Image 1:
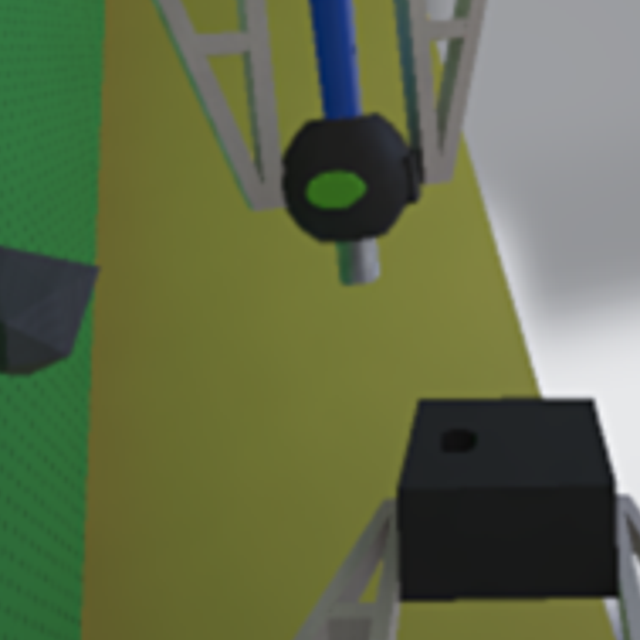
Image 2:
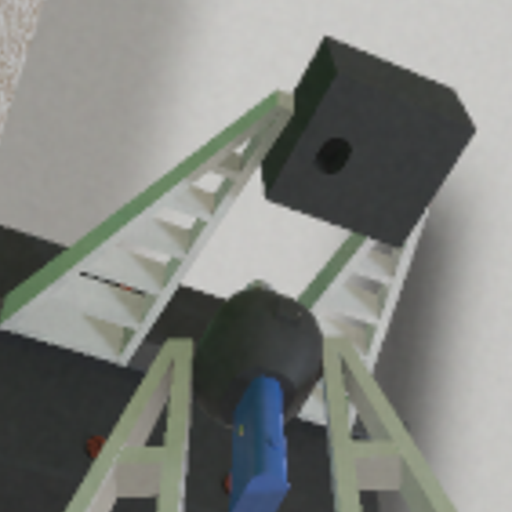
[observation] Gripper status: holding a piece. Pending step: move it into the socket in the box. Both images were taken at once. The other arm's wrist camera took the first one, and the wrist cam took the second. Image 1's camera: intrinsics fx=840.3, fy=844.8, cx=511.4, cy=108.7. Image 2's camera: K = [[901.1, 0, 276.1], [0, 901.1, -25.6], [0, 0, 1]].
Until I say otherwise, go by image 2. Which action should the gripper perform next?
Swing the piece's tail end 3 degrees right and 4 degrees farther from the camera, pivoting on its tip. Move the piece 17.4 mm right and 4.0 mm closer to the camera. Then guide it straight in.

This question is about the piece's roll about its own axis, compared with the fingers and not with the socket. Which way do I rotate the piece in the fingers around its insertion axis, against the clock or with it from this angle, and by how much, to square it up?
Against the clock, 26°

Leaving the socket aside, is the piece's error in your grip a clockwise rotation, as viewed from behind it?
Yes
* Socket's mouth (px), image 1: (457,440)
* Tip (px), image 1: (360,278)
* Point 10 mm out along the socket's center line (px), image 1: (456,376)
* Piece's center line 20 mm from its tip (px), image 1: (344,129)
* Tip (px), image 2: (256,297)
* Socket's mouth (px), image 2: (333,156)
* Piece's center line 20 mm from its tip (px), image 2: (257,391)
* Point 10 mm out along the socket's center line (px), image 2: (341,187)
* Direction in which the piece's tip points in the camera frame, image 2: [-0.03, -0.31, 0.95]
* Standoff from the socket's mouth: 28.7 mm
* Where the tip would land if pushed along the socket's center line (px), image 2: (245,190)
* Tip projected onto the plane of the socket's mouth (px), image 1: (364,487)

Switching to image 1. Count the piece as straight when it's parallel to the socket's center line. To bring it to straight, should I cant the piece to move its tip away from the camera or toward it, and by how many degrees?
Tip away from the camera, 2°

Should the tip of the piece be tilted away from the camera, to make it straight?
Yes
